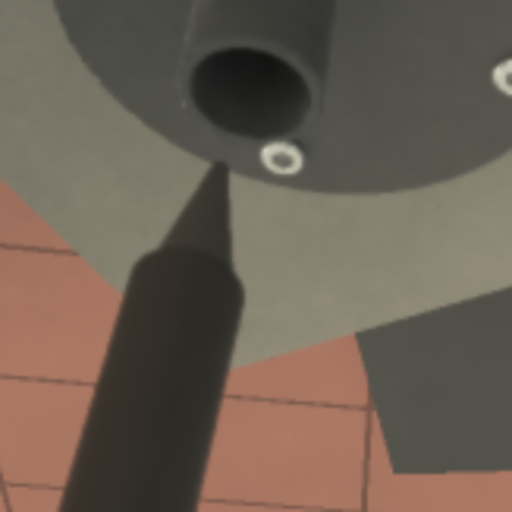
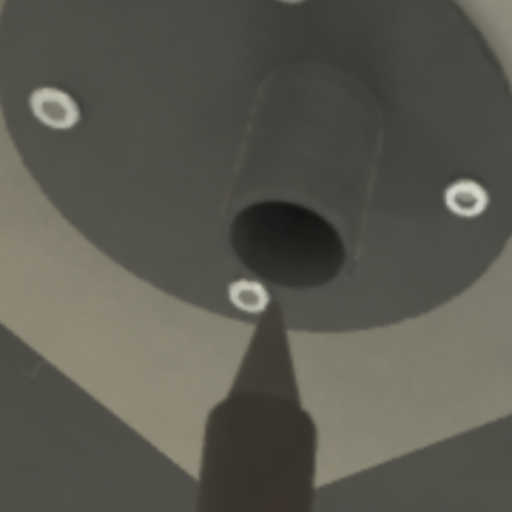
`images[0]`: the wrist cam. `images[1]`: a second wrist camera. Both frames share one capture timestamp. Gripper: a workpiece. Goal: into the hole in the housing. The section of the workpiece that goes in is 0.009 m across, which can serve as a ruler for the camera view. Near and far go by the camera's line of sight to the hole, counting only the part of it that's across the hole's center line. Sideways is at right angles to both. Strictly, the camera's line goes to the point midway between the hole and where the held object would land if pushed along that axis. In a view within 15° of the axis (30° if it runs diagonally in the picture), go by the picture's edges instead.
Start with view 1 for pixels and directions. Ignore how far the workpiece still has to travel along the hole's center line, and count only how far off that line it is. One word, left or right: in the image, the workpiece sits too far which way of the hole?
left
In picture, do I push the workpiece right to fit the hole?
Yes
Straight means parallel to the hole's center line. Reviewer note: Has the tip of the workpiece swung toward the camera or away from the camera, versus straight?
The tip has swung 6° away from the camera.
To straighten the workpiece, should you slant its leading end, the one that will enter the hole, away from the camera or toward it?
toward
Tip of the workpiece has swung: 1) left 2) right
2
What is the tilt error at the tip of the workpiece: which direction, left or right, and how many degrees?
Right, 3°
